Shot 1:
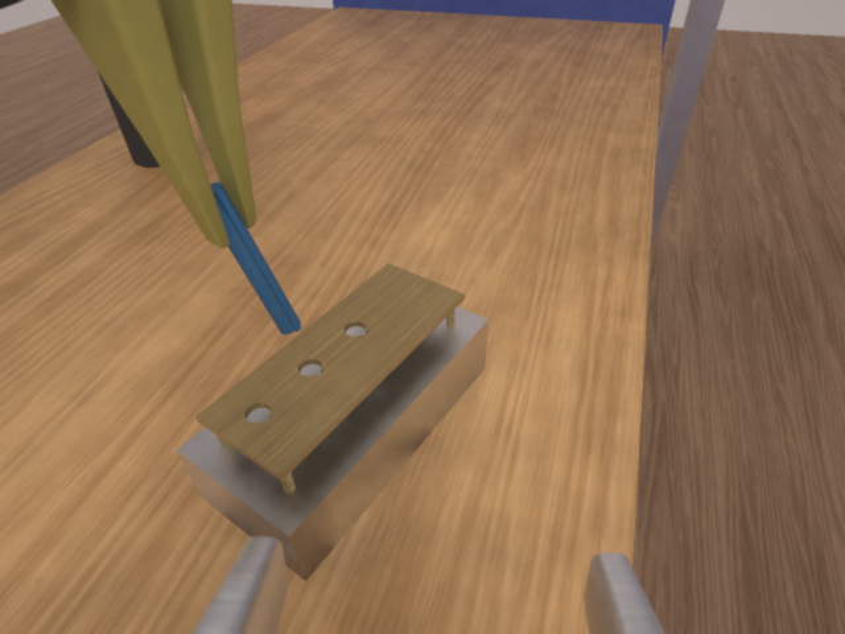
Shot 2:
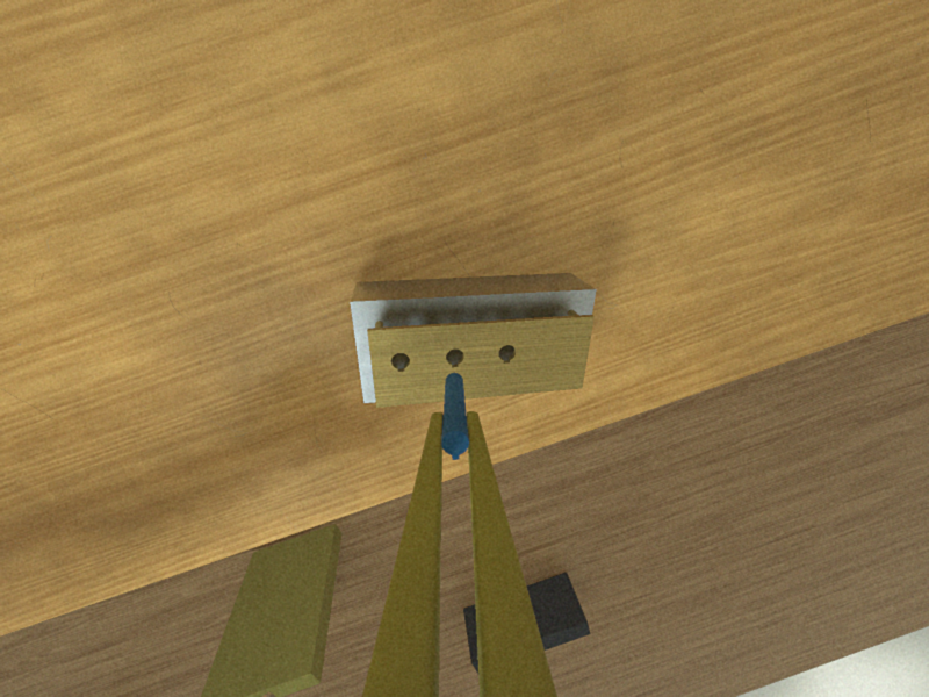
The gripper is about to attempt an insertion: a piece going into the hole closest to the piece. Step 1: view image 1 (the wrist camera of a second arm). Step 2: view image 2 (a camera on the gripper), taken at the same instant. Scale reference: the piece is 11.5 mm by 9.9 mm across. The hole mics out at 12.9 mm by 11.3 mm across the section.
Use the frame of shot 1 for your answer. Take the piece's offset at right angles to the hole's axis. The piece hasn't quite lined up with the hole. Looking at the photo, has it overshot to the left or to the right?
It has overshot to the left.
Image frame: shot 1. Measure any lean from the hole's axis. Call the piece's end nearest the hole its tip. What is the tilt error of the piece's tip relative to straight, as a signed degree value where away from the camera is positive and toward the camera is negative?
-6°
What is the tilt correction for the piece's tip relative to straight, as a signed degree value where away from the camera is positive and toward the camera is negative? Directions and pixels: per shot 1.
+6°
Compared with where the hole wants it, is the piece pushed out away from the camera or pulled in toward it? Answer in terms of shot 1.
Pulled in
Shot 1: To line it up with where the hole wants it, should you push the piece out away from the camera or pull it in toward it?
Push out
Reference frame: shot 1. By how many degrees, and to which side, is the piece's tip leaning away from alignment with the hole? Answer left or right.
14 degrees, right
